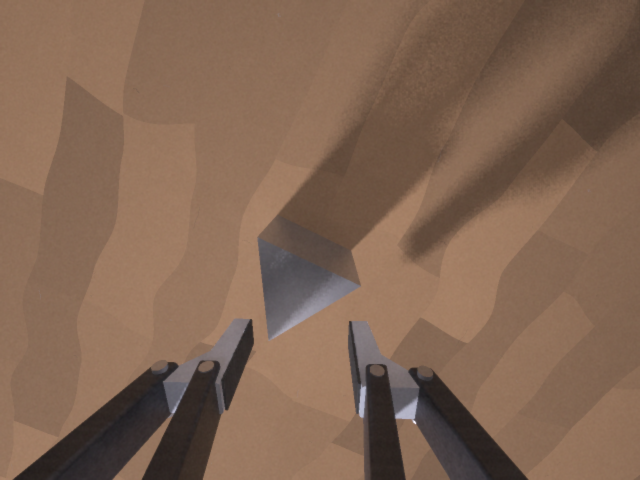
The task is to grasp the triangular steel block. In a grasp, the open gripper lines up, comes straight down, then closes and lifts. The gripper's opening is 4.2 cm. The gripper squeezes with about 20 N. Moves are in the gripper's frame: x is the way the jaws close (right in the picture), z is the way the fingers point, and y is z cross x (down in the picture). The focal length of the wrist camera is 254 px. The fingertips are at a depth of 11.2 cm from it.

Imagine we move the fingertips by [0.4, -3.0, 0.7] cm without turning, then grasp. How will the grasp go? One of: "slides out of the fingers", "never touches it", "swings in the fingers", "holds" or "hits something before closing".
holds

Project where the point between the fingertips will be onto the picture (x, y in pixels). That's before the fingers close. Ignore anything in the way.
[310, 262]
